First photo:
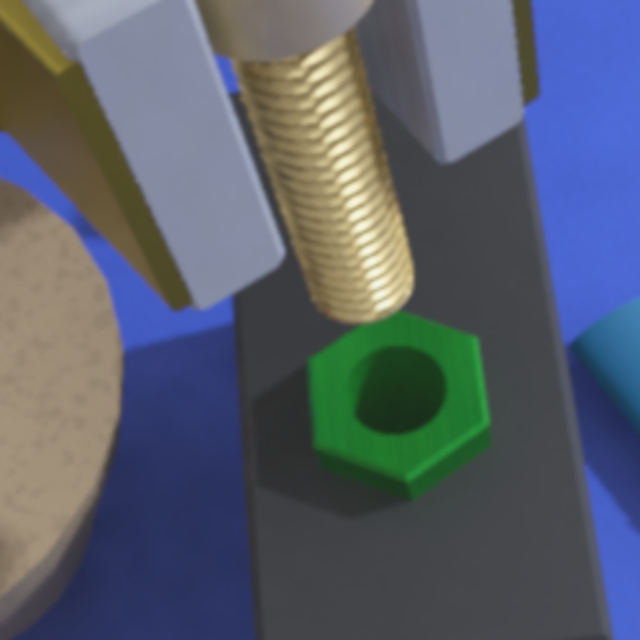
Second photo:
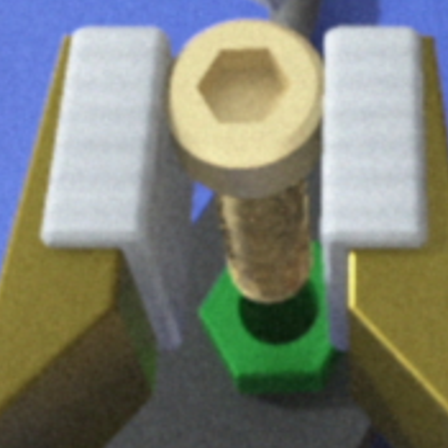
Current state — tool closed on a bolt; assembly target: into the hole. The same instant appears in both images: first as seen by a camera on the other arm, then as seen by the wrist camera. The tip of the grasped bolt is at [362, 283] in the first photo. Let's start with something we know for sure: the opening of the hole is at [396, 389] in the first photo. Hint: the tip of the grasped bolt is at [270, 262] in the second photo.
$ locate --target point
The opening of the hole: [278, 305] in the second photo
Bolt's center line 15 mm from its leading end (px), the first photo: [322, 146]
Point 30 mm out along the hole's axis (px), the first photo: [346, 165]
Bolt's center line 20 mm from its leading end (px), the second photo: [256, 172]
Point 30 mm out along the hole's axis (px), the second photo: [261, 154]
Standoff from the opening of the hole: 13.6 mm
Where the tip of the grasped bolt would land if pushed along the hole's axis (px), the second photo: [277, 324]
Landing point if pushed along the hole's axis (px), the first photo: [383, 372]
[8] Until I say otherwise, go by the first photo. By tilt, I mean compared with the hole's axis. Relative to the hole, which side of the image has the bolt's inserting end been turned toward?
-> Right
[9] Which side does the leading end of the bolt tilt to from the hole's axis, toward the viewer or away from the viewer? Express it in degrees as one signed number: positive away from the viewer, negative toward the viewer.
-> -4.7
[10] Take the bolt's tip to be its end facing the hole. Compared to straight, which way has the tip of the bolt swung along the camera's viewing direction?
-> Toward the camera
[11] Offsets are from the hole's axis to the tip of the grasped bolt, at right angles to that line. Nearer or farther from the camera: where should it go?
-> nearer
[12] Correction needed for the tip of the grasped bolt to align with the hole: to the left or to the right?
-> Right
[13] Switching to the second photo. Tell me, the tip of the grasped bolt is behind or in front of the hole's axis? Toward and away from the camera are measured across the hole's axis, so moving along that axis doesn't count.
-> In front
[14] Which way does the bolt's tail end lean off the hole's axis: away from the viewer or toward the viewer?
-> Toward
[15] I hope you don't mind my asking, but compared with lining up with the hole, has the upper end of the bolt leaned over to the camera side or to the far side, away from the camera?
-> Camera side
